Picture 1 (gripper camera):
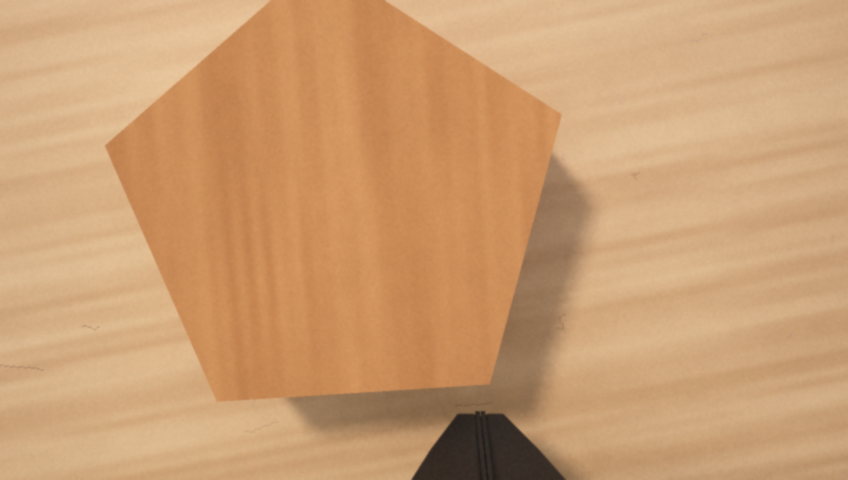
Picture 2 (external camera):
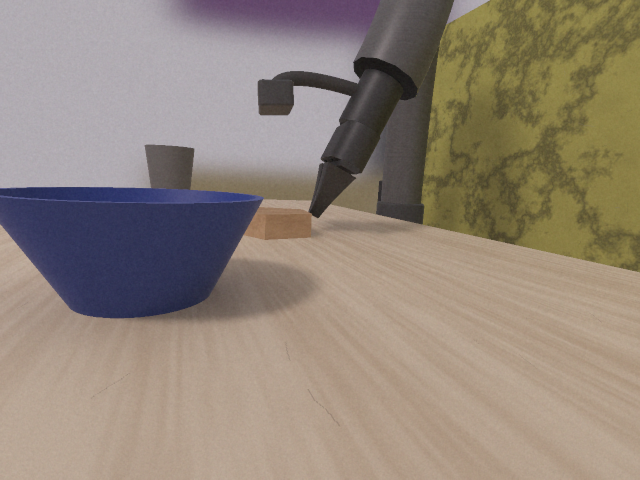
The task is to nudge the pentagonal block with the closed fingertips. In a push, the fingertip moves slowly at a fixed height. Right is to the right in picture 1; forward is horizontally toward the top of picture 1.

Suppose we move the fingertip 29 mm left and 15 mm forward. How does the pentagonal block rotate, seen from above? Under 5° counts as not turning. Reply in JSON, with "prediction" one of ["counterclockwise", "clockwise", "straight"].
{"prediction": "clockwise"}
